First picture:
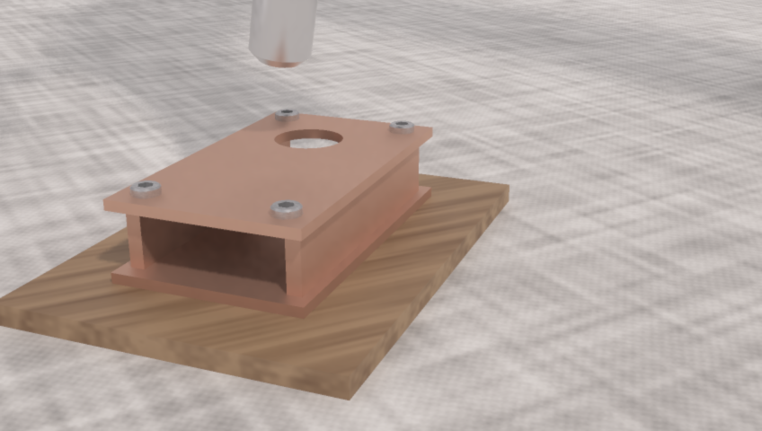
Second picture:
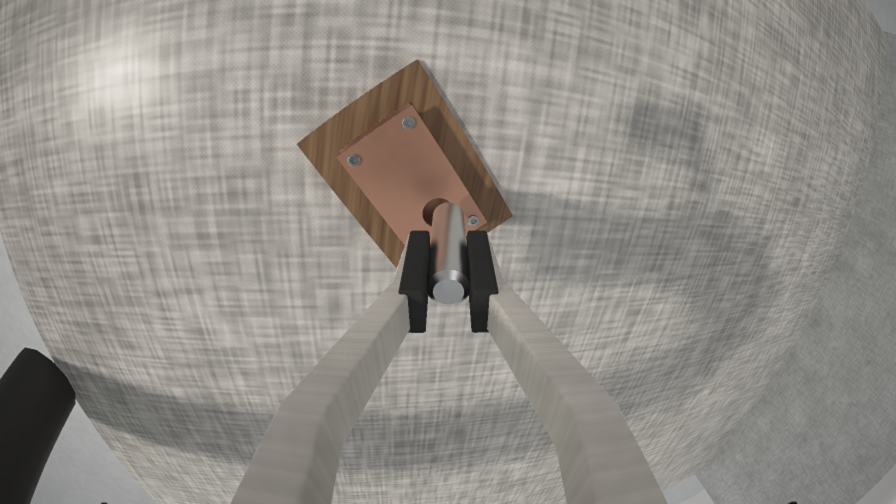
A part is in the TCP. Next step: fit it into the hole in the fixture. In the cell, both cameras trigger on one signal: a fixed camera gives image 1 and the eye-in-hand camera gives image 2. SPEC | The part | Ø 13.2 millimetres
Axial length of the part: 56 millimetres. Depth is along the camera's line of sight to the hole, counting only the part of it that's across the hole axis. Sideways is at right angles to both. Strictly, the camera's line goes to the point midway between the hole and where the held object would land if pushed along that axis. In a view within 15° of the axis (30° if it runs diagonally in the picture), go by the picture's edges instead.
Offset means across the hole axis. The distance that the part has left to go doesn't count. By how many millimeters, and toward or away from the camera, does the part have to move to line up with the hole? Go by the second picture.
5 mm away from the camera.

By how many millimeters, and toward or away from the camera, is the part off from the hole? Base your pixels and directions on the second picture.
5 mm toward the camera.

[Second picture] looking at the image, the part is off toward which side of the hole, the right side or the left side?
the right side

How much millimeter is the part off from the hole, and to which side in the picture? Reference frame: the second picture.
4 mm to the right

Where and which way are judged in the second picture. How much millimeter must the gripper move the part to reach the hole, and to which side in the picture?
4 mm to the left

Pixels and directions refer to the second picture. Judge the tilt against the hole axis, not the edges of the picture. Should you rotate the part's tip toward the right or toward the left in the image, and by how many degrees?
Toward the left, 11°

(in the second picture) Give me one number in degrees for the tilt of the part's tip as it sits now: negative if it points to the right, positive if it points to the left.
-11°
